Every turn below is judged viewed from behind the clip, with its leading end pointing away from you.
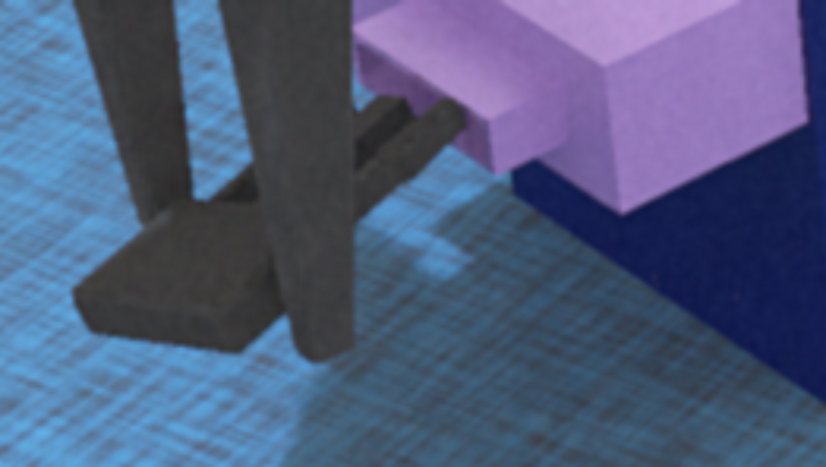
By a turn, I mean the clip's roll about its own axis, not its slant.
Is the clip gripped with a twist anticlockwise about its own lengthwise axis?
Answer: yes
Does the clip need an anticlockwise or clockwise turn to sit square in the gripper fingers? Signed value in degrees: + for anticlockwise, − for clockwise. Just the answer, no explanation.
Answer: -15.1
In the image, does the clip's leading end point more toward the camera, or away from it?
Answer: away
